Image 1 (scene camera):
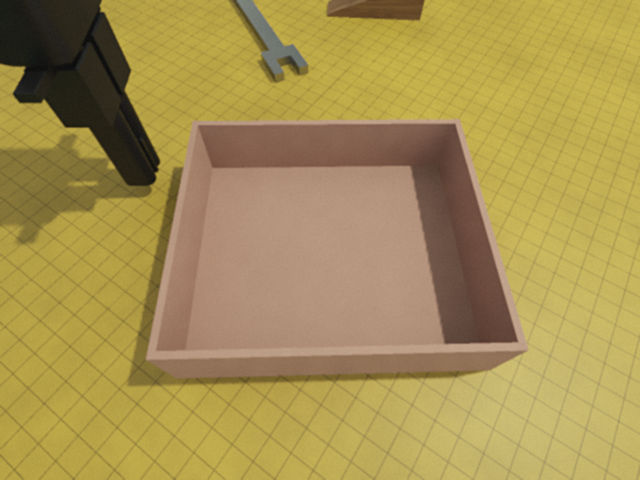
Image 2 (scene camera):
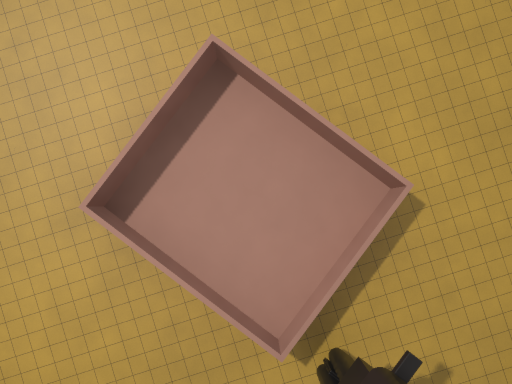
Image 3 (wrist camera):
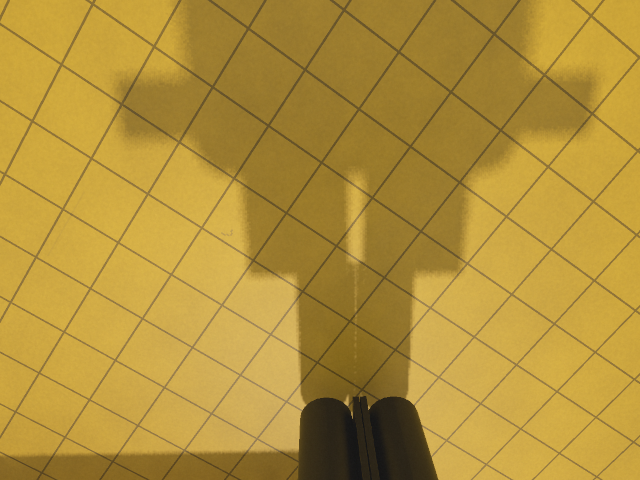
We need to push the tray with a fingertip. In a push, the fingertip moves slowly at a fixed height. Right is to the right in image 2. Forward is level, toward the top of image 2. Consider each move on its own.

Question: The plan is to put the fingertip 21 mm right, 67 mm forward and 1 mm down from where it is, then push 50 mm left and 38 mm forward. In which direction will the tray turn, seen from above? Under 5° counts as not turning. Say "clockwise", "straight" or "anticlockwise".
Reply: straight

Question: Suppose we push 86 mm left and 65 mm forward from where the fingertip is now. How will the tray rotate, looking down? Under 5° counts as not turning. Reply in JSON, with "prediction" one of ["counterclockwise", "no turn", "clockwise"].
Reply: {"prediction": "clockwise"}

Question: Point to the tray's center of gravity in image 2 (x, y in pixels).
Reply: (247, 197)

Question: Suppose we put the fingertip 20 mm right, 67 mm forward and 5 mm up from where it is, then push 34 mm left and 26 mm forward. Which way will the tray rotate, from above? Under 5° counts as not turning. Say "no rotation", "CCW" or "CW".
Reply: no rotation

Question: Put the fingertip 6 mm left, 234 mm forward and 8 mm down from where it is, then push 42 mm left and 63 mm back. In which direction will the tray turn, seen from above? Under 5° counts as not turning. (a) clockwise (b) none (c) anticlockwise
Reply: b

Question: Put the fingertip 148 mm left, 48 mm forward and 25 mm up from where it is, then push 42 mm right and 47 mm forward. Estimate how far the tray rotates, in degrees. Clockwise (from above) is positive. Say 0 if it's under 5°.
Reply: 0
